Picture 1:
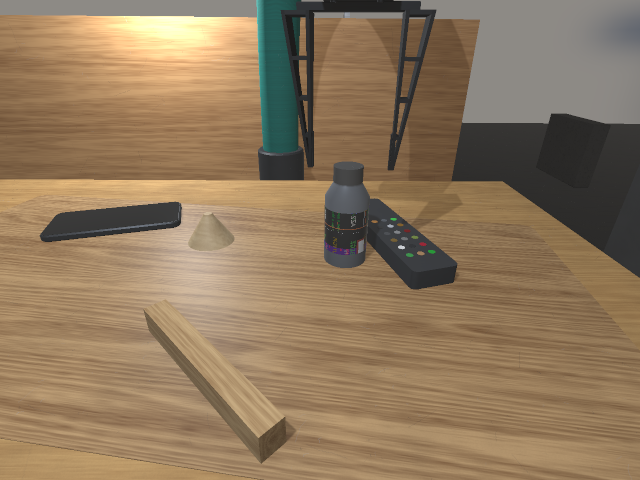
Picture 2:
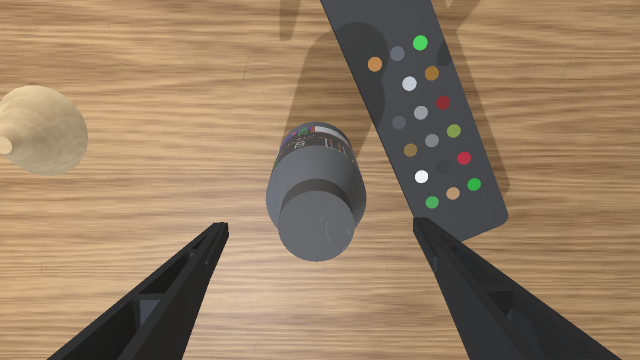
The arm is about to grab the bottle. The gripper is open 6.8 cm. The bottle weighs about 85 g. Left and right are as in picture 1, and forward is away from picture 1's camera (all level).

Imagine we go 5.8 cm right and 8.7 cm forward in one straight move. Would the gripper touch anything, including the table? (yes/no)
no
